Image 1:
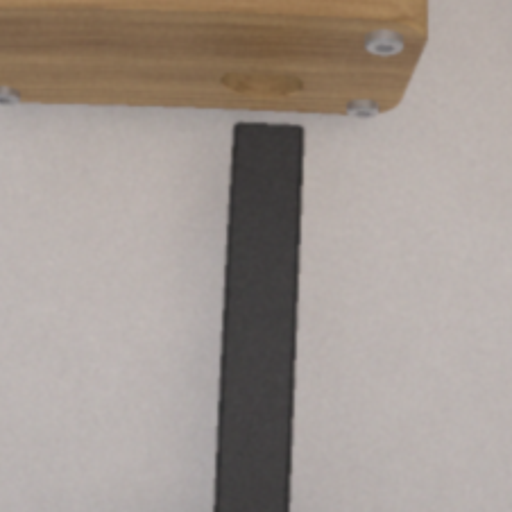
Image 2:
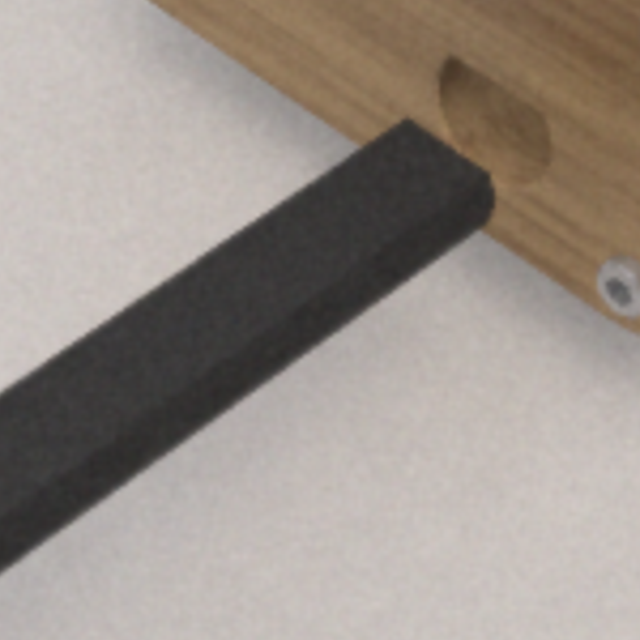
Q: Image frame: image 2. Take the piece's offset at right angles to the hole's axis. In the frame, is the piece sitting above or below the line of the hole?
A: Below

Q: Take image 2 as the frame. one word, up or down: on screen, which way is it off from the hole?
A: down

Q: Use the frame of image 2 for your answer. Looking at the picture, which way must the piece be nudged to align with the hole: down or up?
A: Up
